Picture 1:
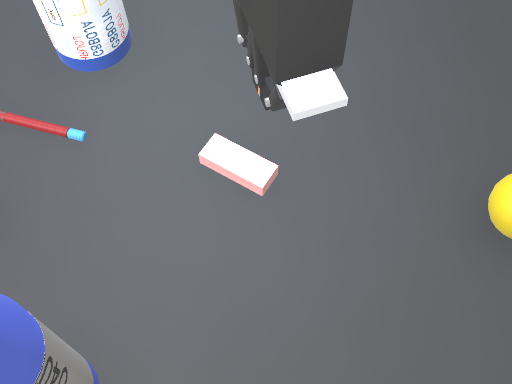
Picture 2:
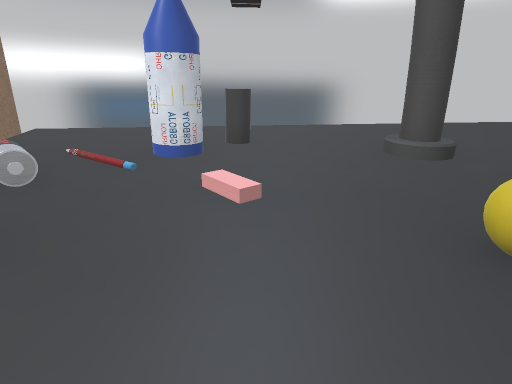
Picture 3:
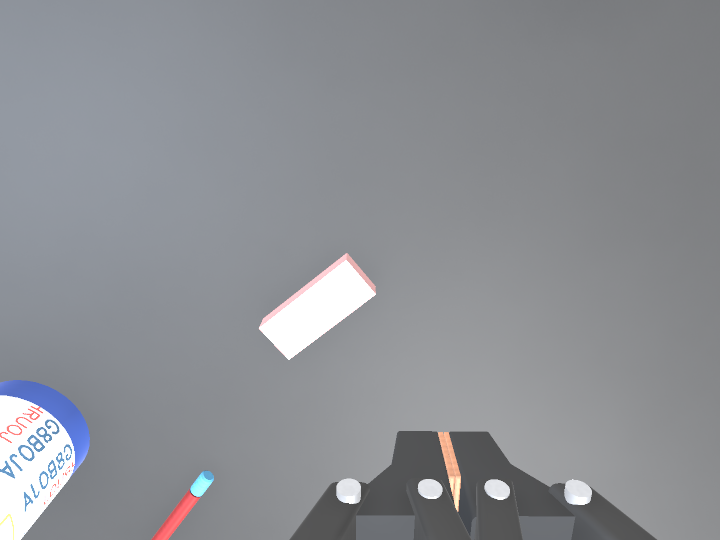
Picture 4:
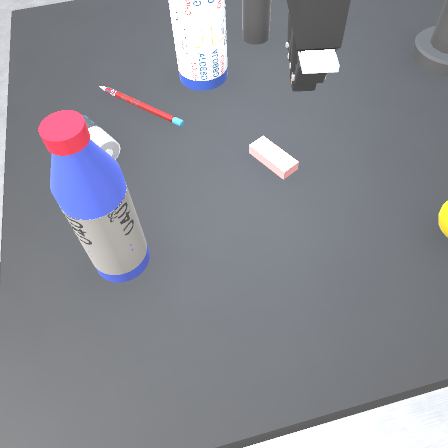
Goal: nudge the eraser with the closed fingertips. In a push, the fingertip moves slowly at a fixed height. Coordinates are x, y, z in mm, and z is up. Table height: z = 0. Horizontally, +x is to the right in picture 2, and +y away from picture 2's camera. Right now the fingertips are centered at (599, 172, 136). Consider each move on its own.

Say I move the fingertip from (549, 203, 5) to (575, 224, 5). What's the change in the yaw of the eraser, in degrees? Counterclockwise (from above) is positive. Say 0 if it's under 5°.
-38

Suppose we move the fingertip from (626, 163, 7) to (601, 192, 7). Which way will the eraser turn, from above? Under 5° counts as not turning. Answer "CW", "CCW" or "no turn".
no turn

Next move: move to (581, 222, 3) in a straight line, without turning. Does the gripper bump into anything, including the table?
Yes
